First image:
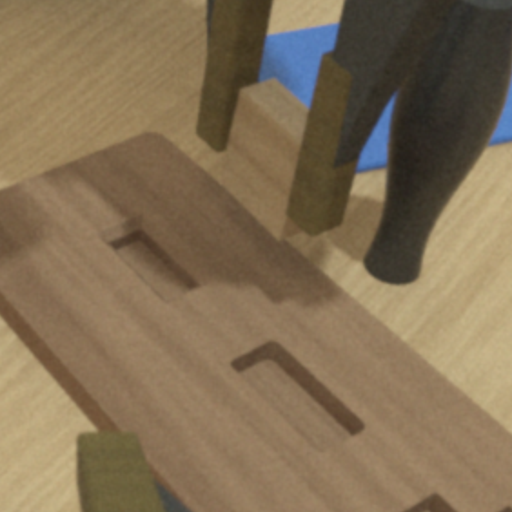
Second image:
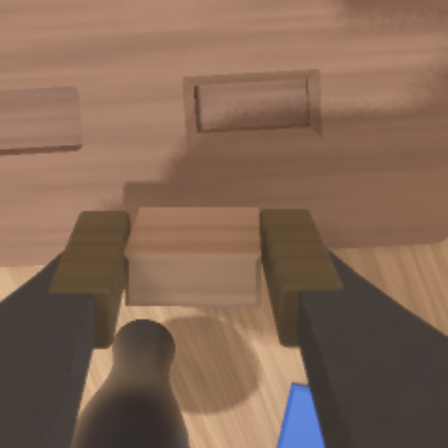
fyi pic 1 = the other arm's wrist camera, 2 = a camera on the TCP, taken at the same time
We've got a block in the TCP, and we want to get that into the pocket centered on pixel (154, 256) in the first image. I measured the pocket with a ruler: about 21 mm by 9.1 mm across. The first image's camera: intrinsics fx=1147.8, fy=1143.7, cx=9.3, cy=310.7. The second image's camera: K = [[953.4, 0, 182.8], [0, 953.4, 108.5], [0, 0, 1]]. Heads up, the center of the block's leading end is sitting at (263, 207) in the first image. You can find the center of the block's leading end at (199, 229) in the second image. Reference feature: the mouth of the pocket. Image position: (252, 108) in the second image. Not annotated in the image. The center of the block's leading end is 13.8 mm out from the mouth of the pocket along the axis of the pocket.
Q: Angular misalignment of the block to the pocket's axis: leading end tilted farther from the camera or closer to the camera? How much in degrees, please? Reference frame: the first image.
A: farther, 1°
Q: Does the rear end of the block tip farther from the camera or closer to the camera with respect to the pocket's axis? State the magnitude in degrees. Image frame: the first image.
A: closer, 1°
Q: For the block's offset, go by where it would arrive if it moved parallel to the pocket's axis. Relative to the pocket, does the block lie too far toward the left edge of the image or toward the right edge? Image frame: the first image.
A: It lies too far toward the right edge.
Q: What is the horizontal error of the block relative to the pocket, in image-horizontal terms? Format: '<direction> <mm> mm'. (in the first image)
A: right 20.3 mm
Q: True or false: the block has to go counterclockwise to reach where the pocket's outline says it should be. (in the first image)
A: True.
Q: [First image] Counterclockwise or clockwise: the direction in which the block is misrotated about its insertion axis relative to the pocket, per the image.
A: clockwise
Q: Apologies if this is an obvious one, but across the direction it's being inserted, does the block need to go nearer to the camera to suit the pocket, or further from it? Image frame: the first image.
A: nearer
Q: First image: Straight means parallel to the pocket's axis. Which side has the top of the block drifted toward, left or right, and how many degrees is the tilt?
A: Right, 2°
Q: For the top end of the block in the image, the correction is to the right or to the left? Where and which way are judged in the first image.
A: left
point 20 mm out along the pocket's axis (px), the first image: (164, 184)
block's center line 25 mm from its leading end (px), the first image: (290, 109)
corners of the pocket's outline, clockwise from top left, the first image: (108, 236), (141, 221), (201, 278), (167, 294)
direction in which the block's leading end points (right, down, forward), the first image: [-0.04, 0.67, 0.74]
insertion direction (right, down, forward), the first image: [-0.01, 0.69, 0.72]
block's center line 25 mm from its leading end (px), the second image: (192, 282)
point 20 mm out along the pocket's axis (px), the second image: (259, 129)
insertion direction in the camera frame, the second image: [0.02, -0.17, 0.98]
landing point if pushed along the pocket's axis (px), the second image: (199, 207)
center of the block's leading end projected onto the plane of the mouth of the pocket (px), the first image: (252, 256)
